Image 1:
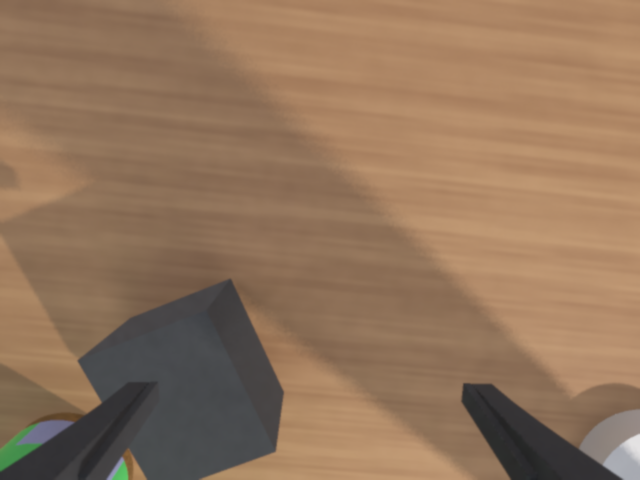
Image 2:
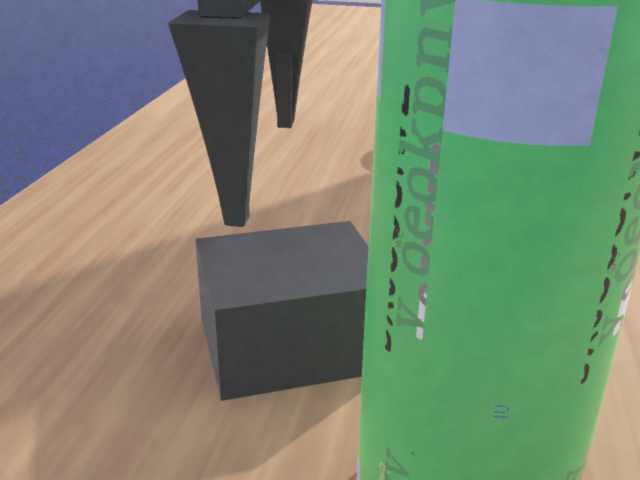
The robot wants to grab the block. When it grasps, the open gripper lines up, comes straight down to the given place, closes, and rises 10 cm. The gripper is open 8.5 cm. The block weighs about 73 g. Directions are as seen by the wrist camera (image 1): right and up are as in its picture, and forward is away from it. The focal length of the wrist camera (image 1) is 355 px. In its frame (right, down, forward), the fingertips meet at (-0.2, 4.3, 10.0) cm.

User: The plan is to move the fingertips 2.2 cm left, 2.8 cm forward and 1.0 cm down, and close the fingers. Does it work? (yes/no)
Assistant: no

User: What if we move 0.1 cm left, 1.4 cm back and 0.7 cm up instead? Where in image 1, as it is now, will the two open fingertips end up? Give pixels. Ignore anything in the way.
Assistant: (128, 385) and (479, 387)

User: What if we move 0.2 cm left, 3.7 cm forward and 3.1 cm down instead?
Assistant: (196, 429) and (417, 430)
